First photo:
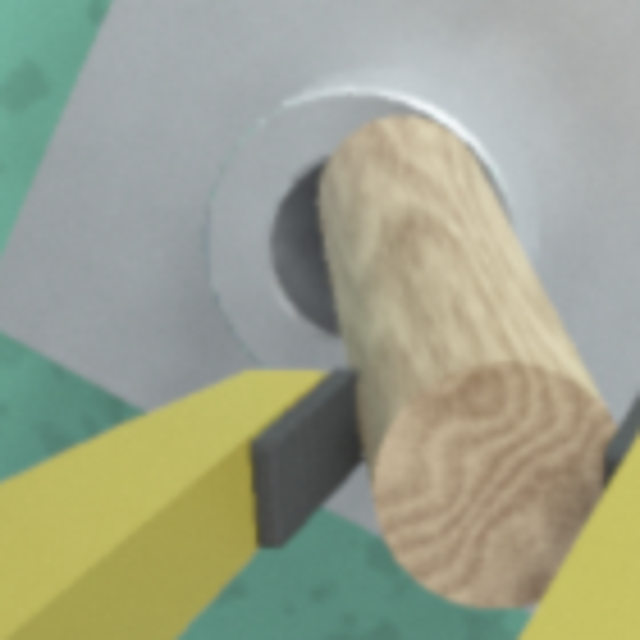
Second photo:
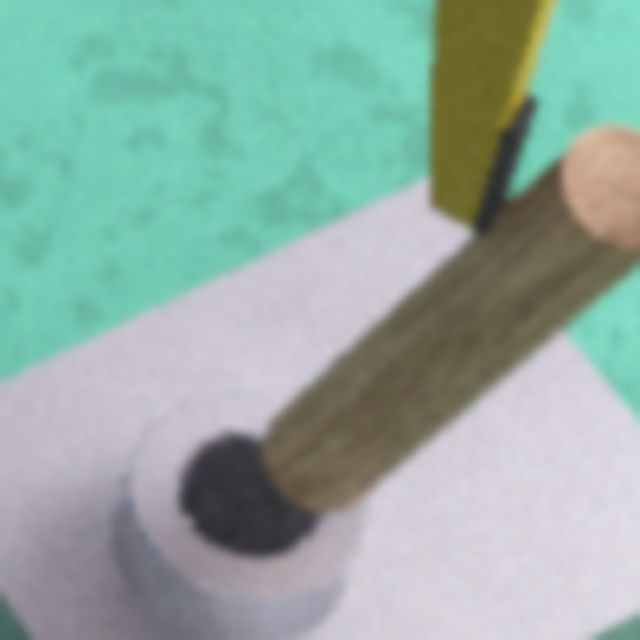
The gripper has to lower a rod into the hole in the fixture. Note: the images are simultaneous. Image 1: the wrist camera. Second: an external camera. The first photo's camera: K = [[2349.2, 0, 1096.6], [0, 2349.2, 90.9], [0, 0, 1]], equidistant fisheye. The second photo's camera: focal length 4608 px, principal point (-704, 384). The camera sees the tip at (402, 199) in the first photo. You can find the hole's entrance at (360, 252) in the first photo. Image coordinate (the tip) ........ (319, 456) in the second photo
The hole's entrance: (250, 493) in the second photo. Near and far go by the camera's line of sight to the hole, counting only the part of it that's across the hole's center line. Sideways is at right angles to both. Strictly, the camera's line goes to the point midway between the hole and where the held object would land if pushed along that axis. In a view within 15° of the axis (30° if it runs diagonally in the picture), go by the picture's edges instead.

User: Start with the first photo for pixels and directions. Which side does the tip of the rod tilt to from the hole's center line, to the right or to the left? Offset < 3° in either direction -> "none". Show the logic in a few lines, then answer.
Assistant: Tip at (402, 199)
50 mm back along its center line: (449, 337)
If it were straight, that would be at (279, 335)
The difference has a component of 164.5 px to the right
At about 12.64 px/mm, that's 164.5 / 12.64 = 13.0 mm
Its rear end leans asin(13.0 / 50) = 15° that way, so its tip points to the left
Answer: left
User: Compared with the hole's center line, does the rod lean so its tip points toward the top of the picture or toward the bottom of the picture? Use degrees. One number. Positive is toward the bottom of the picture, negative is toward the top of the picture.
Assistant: -1
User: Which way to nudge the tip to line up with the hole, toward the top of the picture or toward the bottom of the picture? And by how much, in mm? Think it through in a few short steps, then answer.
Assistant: Tip at (402, 199), hole at (360, 252)
Gap along the axis ≈ 5.8 mm
Pushed straight in, it lands at (413, 187)
Its miss has a component of 64.4 px toward the top of the picture
Scale that way ≈ 9.86 px/mm
Offset = 64.4 / 9.86 = 6.5 mm
Answer: down, 6.5 mm
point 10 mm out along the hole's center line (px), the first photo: (338, 276)
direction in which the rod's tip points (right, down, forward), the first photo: [-0.35, -0.17, 0.92]
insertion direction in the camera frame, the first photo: [-0.10, -0.16, 0.98]
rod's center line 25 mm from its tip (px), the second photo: (401, 384)
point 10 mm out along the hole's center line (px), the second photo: (264, 454)
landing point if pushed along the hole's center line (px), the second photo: (310, 478)
